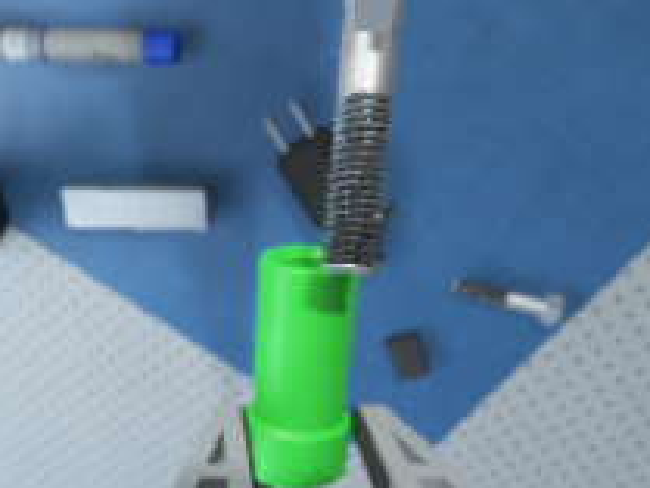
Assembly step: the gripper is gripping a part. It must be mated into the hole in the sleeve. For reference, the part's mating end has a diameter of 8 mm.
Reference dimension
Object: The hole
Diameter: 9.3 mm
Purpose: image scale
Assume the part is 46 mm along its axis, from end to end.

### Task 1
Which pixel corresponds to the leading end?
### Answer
(347, 271)
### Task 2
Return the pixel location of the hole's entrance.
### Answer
(310, 257)
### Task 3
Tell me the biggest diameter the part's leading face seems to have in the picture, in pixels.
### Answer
55
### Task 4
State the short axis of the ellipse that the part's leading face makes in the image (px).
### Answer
5
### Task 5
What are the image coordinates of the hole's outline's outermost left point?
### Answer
(283, 256)
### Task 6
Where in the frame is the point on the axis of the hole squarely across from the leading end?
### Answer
(312, 230)
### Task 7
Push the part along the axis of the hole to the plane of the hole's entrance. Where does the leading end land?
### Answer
(344, 302)
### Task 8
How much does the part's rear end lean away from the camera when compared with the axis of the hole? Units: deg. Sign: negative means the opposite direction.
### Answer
22
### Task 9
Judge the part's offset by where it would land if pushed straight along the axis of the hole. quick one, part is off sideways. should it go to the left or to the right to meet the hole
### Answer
to the left
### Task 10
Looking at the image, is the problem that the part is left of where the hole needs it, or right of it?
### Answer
It's right of it.
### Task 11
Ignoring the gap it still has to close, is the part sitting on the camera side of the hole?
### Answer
Yes
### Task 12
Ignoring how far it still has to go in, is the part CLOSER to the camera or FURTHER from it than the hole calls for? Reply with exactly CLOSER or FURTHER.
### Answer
CLOSER
